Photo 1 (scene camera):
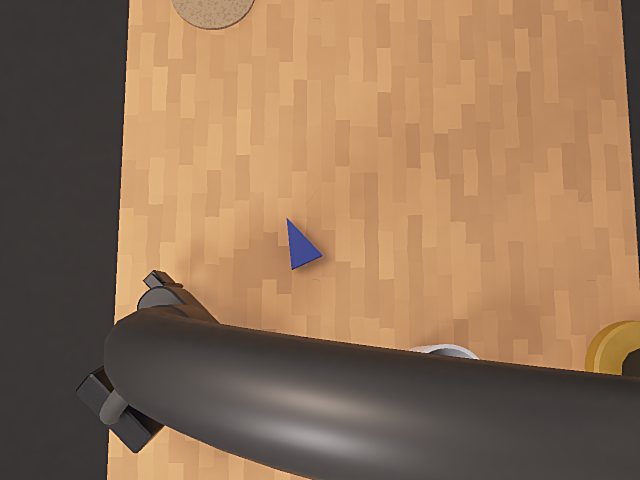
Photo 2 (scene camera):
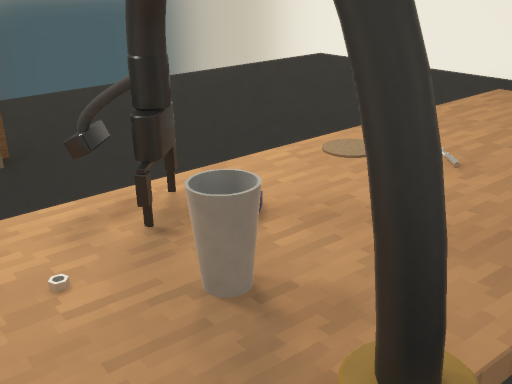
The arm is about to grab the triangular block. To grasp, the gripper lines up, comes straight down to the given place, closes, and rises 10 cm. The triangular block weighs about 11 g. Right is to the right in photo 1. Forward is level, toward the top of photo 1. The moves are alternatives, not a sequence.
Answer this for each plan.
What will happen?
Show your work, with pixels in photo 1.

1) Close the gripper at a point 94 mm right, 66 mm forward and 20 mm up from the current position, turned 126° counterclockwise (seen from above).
Open fingertips: [308, 309] and [325, 203]
Their height above the table: 22 mm
Way in: clear.
Between the pads: nothing. They close 6 mm short of it.
Answer: The fingers miss it, and close on air.

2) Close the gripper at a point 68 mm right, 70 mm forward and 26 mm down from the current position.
Open fingertips: [256, 221] and [326, 290]
Their height above the table: -24 mm
Way in: a finger hits the table at [256, 213].
Answer: A finger hits the table on the way in.
